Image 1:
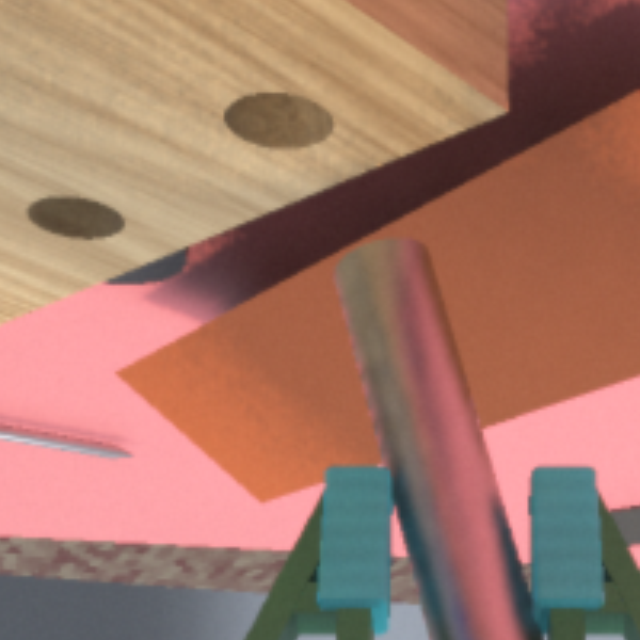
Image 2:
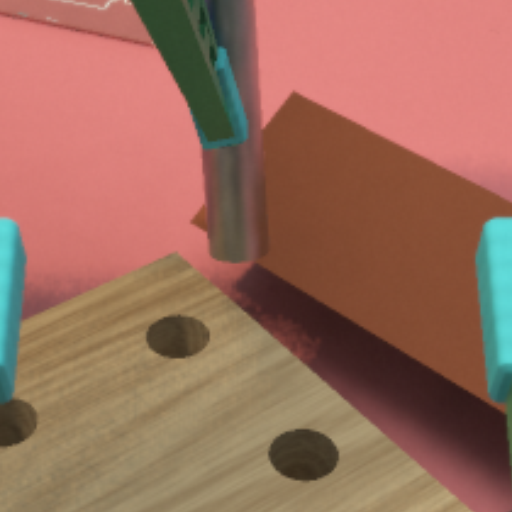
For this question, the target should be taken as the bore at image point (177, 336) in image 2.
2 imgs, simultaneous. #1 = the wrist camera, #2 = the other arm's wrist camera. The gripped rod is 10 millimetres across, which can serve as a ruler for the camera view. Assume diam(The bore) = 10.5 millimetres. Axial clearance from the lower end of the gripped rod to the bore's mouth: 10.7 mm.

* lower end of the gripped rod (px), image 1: (381, 265)
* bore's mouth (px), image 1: (279, 121)
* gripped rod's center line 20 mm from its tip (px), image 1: (431, 442)
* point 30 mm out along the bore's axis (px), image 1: (266, 416)
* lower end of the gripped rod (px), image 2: (239, 250)
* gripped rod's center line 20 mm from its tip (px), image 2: (231, 135)
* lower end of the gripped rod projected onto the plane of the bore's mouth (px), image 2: (238, 299)
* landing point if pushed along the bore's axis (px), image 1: (383, 170)
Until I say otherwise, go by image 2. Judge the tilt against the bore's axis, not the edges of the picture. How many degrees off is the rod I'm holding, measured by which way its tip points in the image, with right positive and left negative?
4°
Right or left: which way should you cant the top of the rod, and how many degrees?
Right, 4 degrees
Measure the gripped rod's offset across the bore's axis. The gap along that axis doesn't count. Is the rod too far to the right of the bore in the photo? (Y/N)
Y
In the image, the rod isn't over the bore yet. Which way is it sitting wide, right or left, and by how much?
Right, 10.0 mm
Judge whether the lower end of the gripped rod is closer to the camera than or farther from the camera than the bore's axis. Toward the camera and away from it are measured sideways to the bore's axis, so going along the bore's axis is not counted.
farther
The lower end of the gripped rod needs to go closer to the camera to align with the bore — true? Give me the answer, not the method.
yes
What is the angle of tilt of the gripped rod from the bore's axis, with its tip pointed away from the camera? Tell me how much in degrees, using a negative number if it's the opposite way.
-15
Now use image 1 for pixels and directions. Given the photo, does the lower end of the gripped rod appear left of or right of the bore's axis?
right
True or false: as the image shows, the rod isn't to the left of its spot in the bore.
True
